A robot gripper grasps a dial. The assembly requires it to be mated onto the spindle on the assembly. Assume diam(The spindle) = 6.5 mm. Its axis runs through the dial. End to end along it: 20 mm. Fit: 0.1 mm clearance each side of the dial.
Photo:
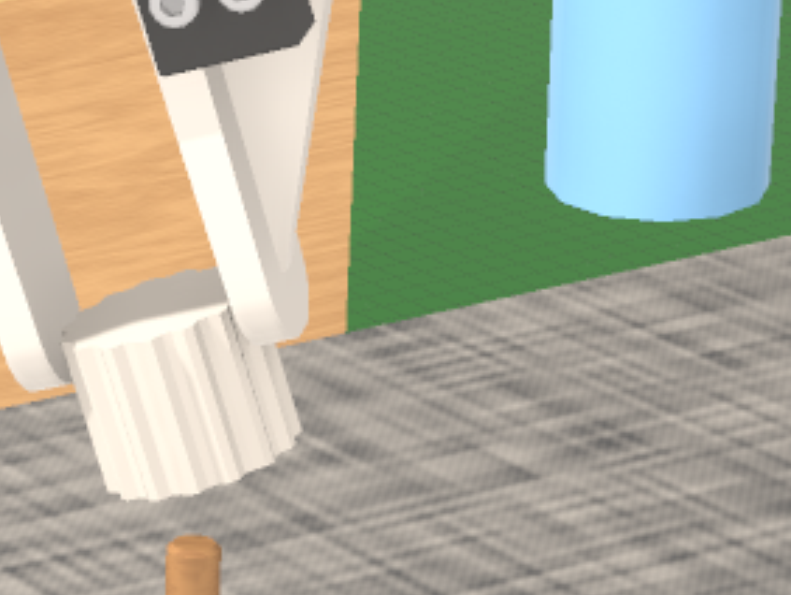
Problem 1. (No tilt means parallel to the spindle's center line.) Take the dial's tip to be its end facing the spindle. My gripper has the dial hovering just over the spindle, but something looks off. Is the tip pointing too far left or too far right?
Too far right.
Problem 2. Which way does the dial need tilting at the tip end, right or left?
Left
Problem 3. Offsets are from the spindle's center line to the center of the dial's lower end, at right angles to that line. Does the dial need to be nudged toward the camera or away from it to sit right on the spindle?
Toward it
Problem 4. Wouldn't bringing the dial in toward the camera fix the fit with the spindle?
Yes
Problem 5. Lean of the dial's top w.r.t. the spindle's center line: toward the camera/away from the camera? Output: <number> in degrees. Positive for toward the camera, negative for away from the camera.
-2
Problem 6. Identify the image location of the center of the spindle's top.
[194, 542]
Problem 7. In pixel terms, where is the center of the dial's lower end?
[203, 457]
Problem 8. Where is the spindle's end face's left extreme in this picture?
[172, 542]
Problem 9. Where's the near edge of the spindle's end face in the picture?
[193, 550]
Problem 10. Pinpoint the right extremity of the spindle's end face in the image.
[215, 543]
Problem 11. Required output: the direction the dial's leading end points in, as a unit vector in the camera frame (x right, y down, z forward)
[0.32, 0.88, 0.34]
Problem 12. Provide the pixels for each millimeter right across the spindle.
8.5
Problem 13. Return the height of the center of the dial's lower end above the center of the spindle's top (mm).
6
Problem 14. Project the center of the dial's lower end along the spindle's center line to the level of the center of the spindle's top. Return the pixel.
[202, 505]
